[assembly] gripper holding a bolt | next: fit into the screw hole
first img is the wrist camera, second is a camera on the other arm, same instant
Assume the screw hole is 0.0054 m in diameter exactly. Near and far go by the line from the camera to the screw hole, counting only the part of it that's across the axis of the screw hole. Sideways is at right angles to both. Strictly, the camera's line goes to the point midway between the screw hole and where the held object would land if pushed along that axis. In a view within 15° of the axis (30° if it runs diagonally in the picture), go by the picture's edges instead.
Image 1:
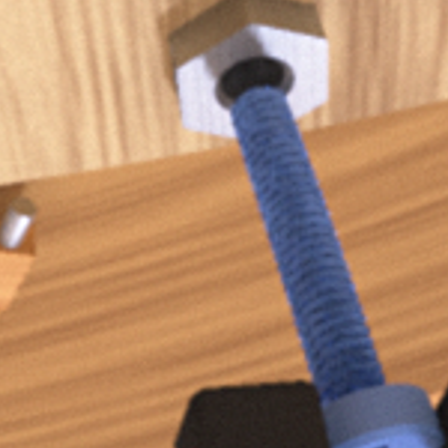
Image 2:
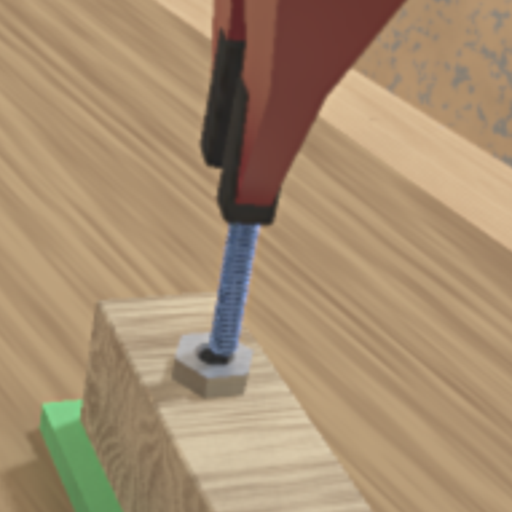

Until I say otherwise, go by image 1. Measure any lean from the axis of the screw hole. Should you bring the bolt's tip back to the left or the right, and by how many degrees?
The right, 3°
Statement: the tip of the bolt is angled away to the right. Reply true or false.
false
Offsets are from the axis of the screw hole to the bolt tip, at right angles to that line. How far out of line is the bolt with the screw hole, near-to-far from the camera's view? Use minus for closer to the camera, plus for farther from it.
+1.3 mm
